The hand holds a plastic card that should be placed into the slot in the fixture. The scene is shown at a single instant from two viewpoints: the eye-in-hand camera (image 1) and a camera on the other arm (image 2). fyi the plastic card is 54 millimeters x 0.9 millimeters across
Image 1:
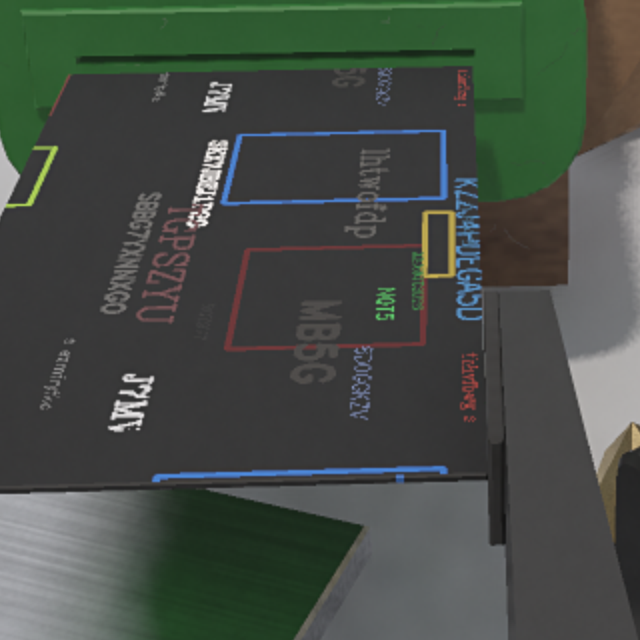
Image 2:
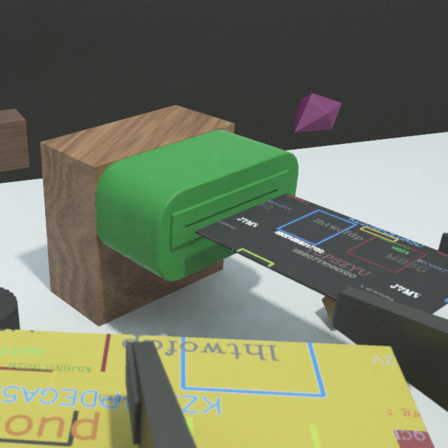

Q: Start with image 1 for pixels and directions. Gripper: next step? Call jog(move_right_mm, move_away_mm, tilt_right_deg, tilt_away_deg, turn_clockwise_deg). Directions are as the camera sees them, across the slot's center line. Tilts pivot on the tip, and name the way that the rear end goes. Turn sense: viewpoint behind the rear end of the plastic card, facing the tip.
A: jog(0.0, 0.0, 0, 0, 0)
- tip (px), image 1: [271, 72]
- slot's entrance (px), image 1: [275, 57]
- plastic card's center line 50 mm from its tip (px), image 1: [228, 269]
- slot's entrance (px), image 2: [233, 207]
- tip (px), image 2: [242, 211]
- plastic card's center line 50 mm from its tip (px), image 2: [351, 258]
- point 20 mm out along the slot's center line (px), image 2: [272, 224]
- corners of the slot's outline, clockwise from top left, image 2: [187, 225], [276, 189], [275, 192], [186, 228]
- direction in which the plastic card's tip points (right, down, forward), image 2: [-0.60, -0.39, 0.70]
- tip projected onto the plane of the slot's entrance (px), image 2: [233, 207]
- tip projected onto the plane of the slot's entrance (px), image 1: [275, 57]
